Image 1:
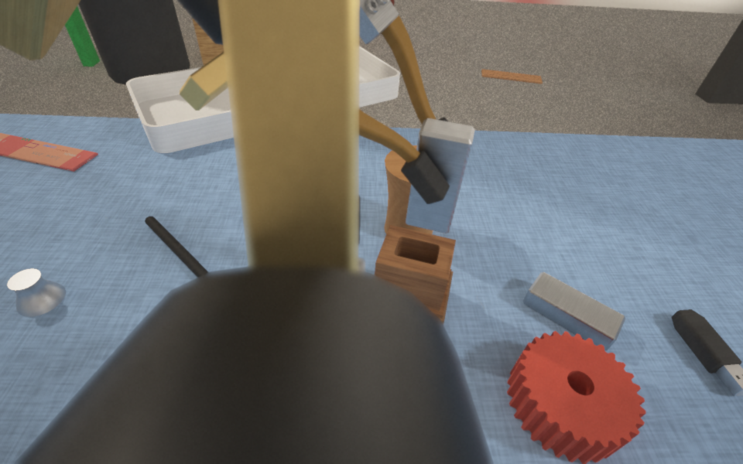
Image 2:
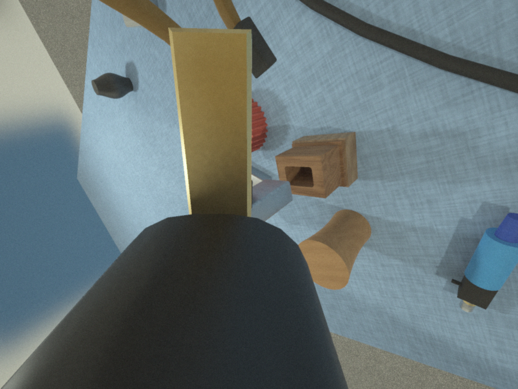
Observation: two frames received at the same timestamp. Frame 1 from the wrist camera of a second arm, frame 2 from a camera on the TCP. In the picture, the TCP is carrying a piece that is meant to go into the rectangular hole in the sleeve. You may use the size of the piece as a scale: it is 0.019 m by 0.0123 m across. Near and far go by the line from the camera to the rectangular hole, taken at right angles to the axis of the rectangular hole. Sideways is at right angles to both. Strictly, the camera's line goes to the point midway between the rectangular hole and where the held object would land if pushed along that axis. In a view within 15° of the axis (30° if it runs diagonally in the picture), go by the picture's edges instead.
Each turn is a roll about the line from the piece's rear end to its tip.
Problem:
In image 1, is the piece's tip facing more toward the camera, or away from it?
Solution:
away

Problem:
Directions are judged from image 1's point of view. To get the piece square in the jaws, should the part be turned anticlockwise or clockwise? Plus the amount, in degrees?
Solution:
10° clockwise

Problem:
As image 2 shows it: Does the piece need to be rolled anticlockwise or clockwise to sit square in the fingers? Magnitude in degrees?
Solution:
10° clockwise
